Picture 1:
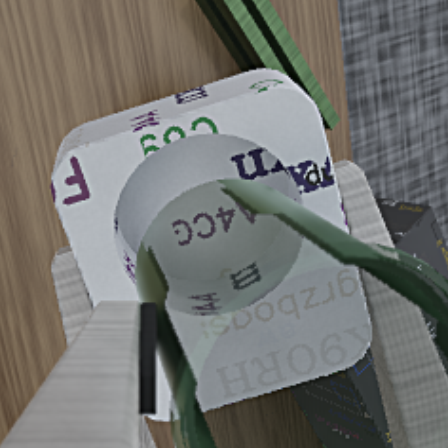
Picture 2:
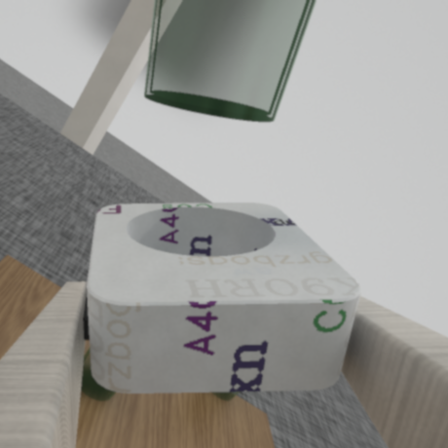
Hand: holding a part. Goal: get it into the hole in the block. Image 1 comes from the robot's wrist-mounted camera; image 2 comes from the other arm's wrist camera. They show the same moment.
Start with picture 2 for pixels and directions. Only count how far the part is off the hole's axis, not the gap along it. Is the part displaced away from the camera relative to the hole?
Yes
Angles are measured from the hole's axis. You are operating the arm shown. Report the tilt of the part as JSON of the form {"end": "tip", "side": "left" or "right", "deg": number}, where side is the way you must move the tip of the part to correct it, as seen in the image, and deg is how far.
{"end": "tip", "side": "right", "deg": 9}
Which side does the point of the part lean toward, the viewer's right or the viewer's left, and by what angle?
The viewer's left, 9°
